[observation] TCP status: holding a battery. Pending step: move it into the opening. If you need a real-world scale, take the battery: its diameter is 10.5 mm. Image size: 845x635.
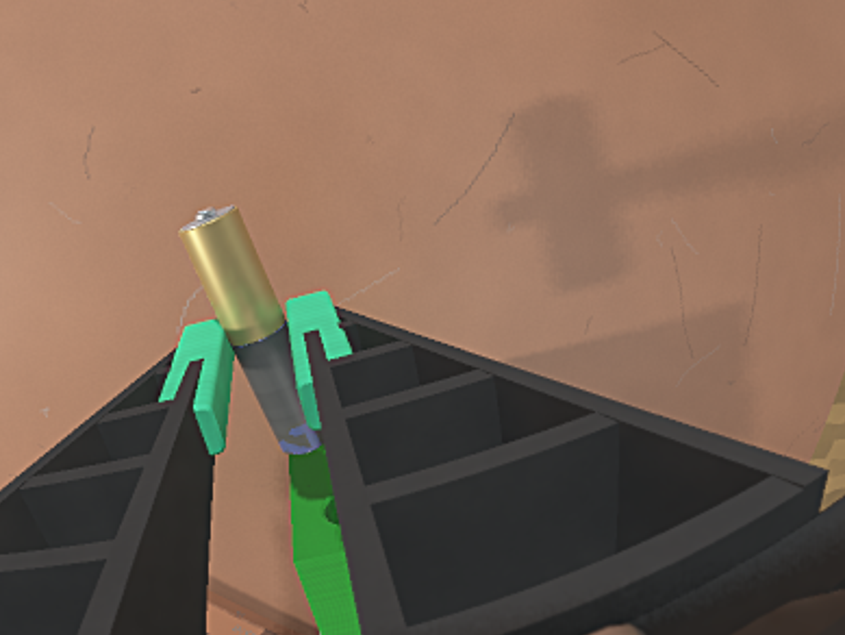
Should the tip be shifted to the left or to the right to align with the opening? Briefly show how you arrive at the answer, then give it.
Tip at [308, 438], opening at [352, 504]
Gap along the axis ≈ 16.7 mm
Pushed straight in, it lands at [328, 508]
Its miss has a component of 24.1 px to the left
Scale that way ≈ 5.12 px/mm
Offset = 24.1 / 5.12 = 4.7 mm
Final answer: right
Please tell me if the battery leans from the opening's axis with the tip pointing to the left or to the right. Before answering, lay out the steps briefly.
Tip at [308, 438]
30 mm back along its center line: [241, 294]
If it were straight, that would be at [264, 286]
The difference has a component of 24.6 px to the left
At about 5.99 px/mm, that's 24.6 / 5.99 = 4.1 mm
Its tail end leans asin(4.1 / 30) = 8° that way, so its tip points to the right
Final answer: right
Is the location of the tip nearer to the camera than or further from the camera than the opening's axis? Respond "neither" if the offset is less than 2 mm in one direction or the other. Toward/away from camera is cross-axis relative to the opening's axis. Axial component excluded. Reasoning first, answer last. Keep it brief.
Tip at [308, 438], opening at [352, 504]
Gap along the axis ≈ 16.7 mm
Pushed straight in, it lands at [328, 508]
Its miss has a component of 2.5 px further from the camera
Scale that way ≈ 2.99 px/mm
Offset = 2.5 / 2.99 = 0.8 mm
Final answer: neither
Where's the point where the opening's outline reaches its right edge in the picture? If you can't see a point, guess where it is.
[380, 495]
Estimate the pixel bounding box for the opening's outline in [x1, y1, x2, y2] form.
[323, 486, 381, 523]
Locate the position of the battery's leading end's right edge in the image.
[333, 428]
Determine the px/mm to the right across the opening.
5.1
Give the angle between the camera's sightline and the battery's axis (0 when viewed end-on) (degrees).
61
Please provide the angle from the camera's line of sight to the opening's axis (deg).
53
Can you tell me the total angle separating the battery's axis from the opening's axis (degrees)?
8
